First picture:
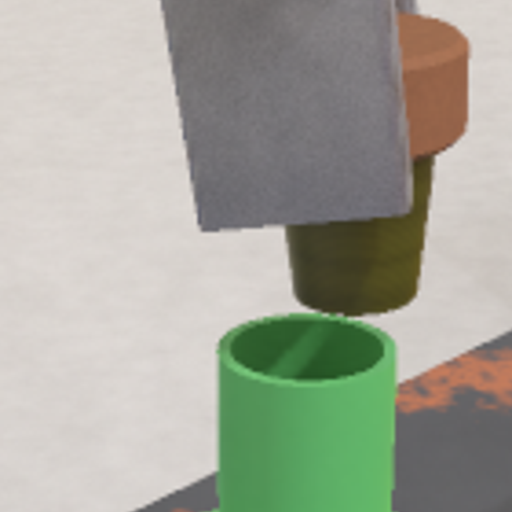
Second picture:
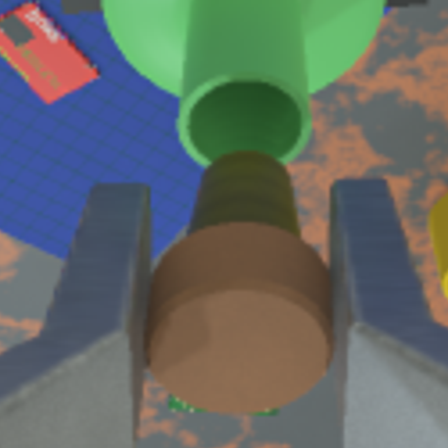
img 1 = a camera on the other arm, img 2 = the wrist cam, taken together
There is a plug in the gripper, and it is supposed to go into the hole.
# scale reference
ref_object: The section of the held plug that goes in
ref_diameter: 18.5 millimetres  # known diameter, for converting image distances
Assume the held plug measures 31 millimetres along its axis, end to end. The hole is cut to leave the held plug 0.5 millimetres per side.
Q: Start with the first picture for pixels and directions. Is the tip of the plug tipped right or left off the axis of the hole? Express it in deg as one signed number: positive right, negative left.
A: 2
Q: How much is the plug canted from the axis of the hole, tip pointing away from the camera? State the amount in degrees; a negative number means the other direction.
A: 2
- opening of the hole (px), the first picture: x=306, y=348
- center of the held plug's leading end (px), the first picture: x=355, y=290
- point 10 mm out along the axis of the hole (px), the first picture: x=307, y=272
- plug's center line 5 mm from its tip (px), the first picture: x=355, y=252
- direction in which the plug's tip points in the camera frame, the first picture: [0.04, 0.90, 0.44]
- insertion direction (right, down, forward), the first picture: [0.01, 0.91, 0.41]
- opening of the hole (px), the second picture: x=245, y=125
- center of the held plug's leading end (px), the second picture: x=246, y=186
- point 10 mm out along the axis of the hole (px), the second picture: x=245, y=168
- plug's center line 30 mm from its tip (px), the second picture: x=239, y=346
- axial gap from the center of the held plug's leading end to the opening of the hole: 7.9 mm
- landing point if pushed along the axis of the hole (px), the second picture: x=246, y=152
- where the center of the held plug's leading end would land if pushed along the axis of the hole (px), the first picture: x=353, y=349
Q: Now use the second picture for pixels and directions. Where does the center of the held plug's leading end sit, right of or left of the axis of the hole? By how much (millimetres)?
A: right, 0.2 mm
